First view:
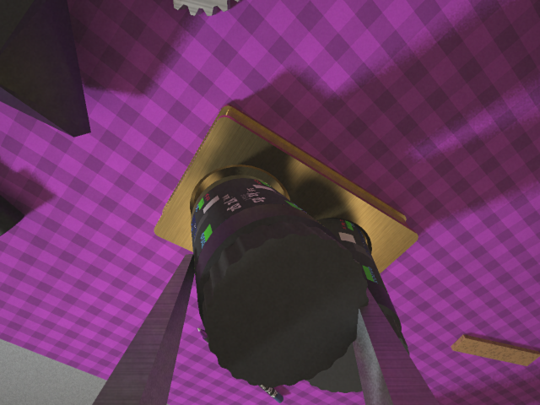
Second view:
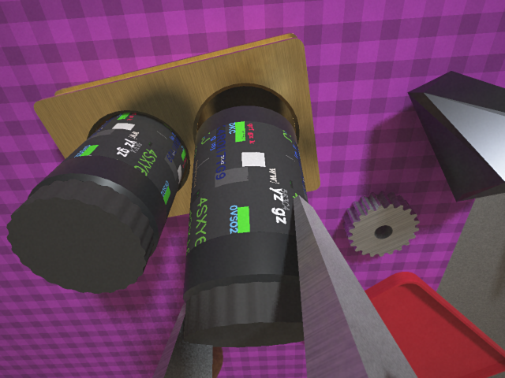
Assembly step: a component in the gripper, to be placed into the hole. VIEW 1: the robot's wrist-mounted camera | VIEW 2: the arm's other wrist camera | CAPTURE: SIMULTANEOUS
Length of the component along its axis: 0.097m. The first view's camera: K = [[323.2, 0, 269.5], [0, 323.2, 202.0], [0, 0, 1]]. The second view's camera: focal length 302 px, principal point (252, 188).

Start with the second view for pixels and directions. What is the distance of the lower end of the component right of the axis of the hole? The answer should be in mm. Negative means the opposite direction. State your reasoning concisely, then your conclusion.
Leading end at (246, 142), hole at (246, 137)
Gap along the axis ≈ 9.6 mm
Pushed straight in, it lands at (246, 135)
Its miss has a component of 0.1 px left
Scale that way ≈ 1.74 px/mm
Offset = 0.1 / 1.74 = 0.1 mm
Final answer: -0.1
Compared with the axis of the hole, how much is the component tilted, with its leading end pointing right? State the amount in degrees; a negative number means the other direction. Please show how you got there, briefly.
Leading end at (246, 142)
50 mm back along its center line: (250, 223)
If it were straight, that would be at (244, 194)
The difference has a component of 7.2 px right
At about 2.32 px/mm, that's 7.2 / 2.32 = 3.1 mm
Its tail end leans asin(3.1 / 50) = 4° that way, so its leading end points left
Final answer: -4
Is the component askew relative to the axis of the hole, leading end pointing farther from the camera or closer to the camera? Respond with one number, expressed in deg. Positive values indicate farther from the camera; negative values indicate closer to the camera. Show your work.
If it were straight, the component would be seen about 25° from end-on
It's seen about 47° from end-on
Its tail end leans 47 - 25 = 22° farther from the camera, so its leading end points closer to the camera
Final answer: -22
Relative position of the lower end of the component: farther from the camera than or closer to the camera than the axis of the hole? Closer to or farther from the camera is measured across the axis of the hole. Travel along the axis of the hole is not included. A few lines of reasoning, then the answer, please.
The second view: leading end at (246, 142), hole at (246, 137)
The first view: leading end at (238, 220), hole at (240, 210)
Let g be the gap along the axis, d the offset away from the second view's camera, and s the offset to the right in the second view
s ≈ 0.0 mm
In the second view it looks 2.9 mm out along the axis: 0.4 g + 0.92 d = 2.9
In the first view it looks 5.9 mm out along the axis: 0.55 g - 0.63 d - 0.55 s = 5.9
Solving: g = 9.6 mm, d = -1.0 mm
Final answer: Closer
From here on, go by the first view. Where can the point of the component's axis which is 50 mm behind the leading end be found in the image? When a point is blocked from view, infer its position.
(257, 254)
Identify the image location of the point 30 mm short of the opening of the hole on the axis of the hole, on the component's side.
(237, 241)
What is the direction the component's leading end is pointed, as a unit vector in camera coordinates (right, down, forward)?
[-0.26, -0.24, 0.94]
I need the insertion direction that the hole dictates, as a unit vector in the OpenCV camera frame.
[-0.02, -0.53, 0.85]
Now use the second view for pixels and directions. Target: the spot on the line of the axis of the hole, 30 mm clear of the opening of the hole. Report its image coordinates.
(245, 162)
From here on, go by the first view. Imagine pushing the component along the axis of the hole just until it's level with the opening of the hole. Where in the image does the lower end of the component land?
(239, 211)
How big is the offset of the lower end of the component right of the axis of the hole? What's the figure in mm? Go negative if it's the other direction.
-0.6
